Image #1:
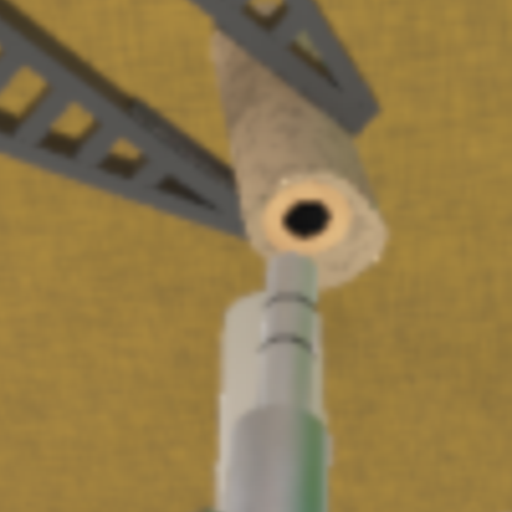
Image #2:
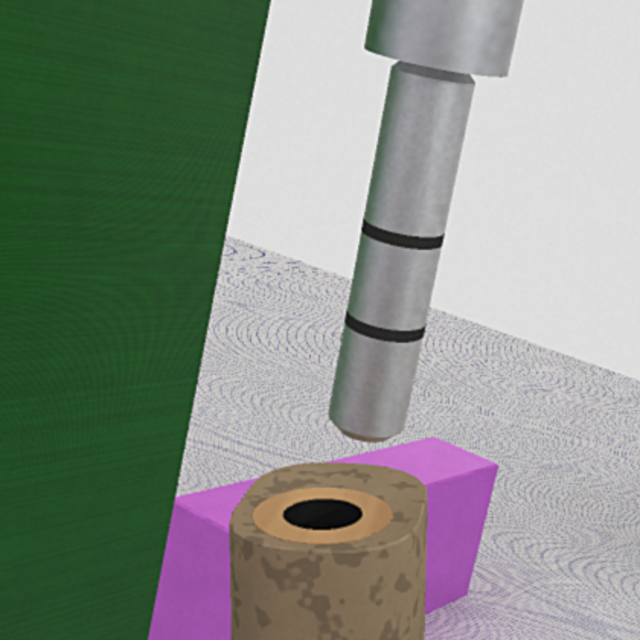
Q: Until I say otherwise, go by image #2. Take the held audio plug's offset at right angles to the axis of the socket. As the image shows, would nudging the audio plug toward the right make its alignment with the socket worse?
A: Yes

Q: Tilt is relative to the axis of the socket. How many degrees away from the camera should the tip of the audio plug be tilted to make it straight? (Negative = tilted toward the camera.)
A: -6°

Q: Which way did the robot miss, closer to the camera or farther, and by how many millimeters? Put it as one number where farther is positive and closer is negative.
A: -0.9 mm

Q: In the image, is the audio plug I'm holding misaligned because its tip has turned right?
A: No

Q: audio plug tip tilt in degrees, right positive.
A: -9

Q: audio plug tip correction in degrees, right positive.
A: 9
